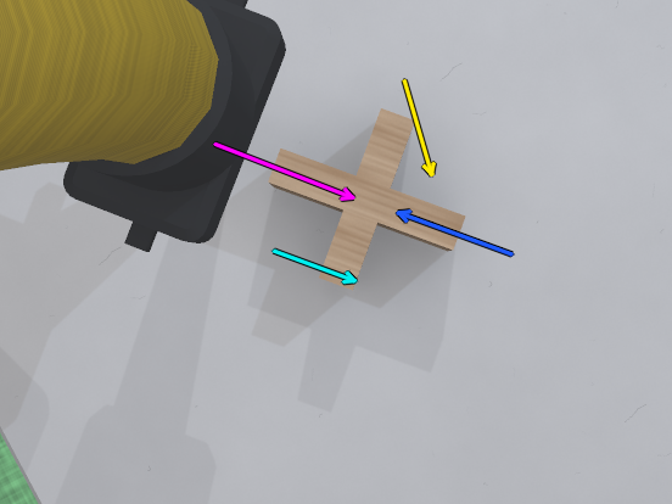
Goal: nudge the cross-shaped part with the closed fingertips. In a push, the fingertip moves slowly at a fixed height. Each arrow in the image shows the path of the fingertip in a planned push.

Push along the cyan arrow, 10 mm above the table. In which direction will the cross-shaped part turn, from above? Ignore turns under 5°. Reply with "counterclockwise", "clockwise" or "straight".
counterclockwise
